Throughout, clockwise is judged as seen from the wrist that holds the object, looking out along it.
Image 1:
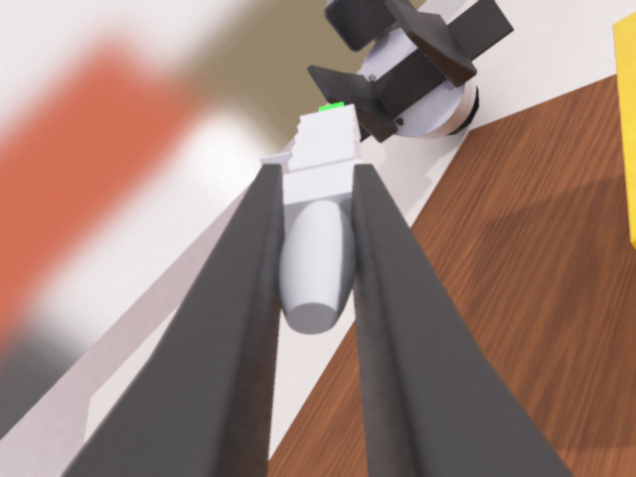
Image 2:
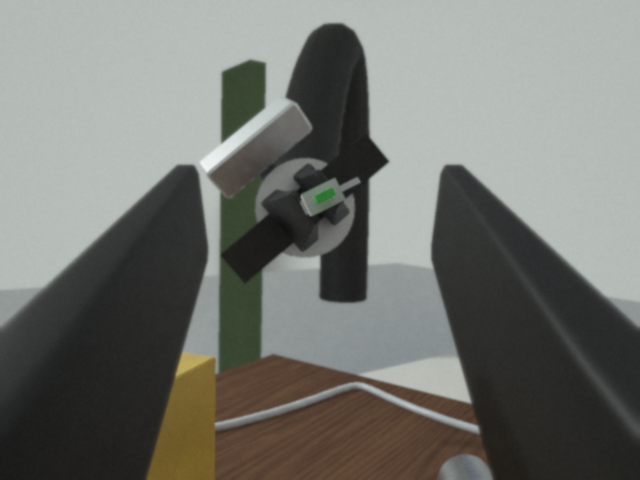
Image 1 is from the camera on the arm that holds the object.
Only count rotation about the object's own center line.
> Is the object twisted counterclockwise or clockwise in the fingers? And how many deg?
counterclockwise, 14°
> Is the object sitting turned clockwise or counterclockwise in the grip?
counterclockwise
